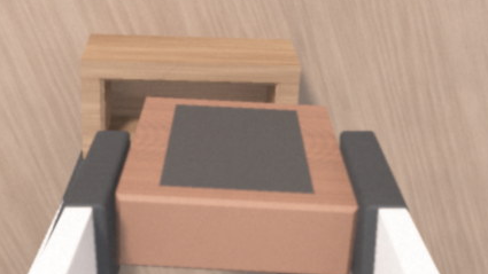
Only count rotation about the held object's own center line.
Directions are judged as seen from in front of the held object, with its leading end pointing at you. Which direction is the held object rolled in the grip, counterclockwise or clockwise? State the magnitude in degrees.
Counterclockwise, 3 degrees
